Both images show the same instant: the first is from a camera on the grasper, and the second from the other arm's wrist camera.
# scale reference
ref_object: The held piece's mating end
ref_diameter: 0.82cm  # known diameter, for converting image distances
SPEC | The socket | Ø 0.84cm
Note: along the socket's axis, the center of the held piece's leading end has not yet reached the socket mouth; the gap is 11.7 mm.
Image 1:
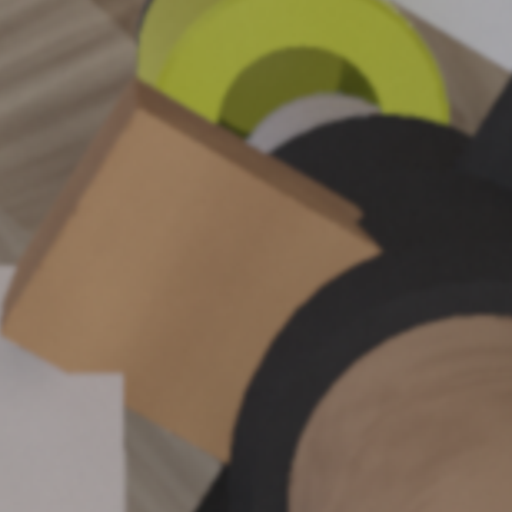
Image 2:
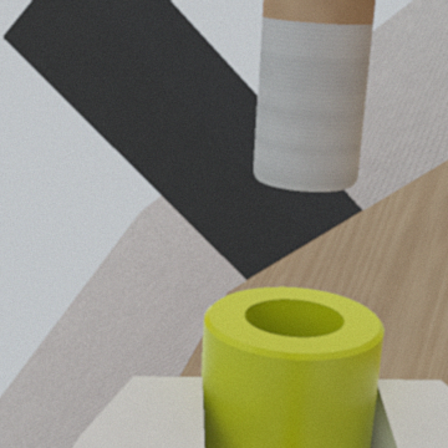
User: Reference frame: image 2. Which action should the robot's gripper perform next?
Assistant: It's lined up and straight, so guide it straight in.
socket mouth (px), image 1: (300, 128)
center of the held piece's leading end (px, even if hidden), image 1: (326, 182)
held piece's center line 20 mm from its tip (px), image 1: (385, 307)
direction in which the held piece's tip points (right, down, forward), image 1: [-0.10, -0.16, 0.98]
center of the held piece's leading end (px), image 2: (305, 179)
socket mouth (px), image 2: (294, 317)
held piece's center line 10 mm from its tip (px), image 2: (315, 47)
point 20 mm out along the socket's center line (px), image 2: (313, 71)
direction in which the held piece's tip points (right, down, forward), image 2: [-0.06, 0.93, 0.36]
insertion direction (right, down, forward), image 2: [-0.06, 0.93, 0.36]
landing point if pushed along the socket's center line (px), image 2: (294, 317)
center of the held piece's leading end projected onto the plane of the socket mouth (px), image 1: (300, 128)

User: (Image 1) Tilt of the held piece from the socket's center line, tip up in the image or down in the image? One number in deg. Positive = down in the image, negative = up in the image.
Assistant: 0
